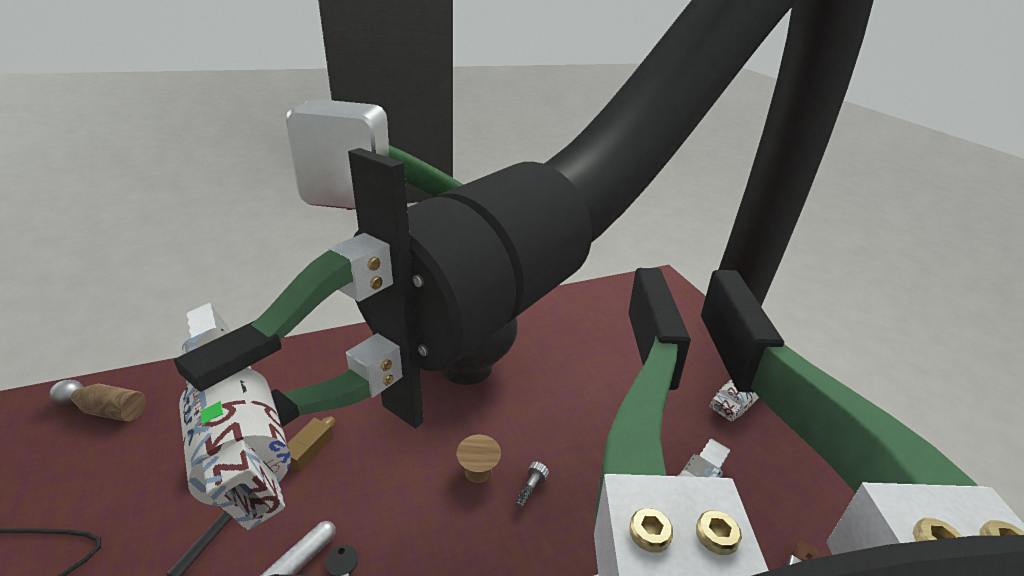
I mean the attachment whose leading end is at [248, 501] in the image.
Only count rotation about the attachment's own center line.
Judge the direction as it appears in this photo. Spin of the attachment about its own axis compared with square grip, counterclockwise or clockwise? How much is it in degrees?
counterclockwise, 14°
